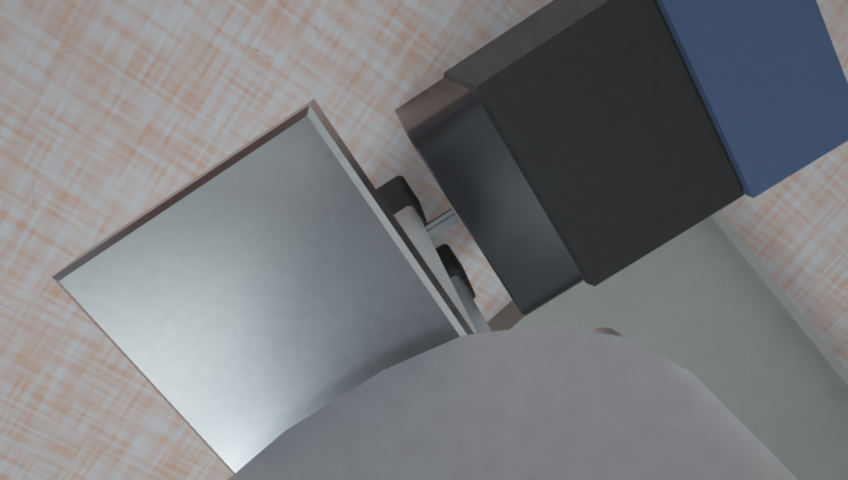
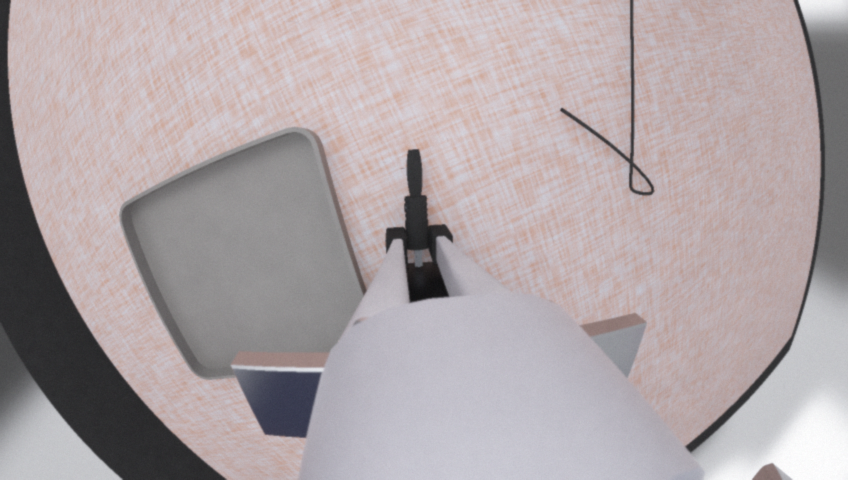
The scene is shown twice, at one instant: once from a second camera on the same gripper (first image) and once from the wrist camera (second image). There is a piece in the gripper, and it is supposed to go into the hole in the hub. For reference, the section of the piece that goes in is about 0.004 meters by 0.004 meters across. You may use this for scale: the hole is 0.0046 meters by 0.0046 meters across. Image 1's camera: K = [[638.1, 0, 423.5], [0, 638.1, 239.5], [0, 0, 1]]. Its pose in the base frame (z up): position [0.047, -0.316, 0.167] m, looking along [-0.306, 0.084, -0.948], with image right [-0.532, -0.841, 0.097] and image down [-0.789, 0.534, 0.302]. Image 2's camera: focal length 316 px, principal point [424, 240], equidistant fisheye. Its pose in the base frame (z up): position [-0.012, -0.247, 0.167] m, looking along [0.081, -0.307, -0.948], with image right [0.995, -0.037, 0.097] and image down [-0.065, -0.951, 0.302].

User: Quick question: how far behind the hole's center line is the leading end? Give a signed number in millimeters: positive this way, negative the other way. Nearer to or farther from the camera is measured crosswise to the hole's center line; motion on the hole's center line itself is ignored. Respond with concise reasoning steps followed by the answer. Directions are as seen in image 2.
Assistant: Image 2: leading end at [418, 265], hole at [404, 268]
Image 1: leading end at [455, 215], hole at [474, 235]
Let g be the gap along the axis, d the offset away from image 2's camera, and s the offset to the right in image 2
s ≈ 7.6 mm
In image 2 it looks 1.2 mm out along the axis: 0.92 g + 0.39 d - 0.01 s = 1.2
In image 1 it looks 1.3 mm out along the axis: 1.0 g - 0.01 d + 0.01 s = 1.3
Solving: g = 1.2 mm, d = 0.4 mm
Answer: 0.4

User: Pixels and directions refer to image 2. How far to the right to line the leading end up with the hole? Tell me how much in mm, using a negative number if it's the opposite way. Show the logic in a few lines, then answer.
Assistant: Leading end at [418, 265], hole at [404, 268]
Gap along the axis ≈ 1.3 mm
Pushed straight in, it lands at [418, 267]
Its miss has a component of 14.1 px to the right
Scale that way ≈ 1.85 px/mm
Offset = 14.1 / 1.85 = 7.6 mm
Answer: -7.6
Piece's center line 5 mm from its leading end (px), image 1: [439, 225]
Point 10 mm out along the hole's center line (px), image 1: [442, 256]
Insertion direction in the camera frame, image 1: [0.84, -0.53, -0.08]
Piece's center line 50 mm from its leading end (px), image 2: [414, 172]
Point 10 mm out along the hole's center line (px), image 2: [403, 251]
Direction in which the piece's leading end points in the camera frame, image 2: [0.04, 0.95, 0.31]
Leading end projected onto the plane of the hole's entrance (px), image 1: [459, 212]

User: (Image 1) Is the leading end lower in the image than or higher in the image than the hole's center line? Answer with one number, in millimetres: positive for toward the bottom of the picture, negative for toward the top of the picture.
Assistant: -7.2

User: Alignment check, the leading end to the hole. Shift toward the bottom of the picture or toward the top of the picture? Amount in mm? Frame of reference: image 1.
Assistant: Down, 7.2 mm

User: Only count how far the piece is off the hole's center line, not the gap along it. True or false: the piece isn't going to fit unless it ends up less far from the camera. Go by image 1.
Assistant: False
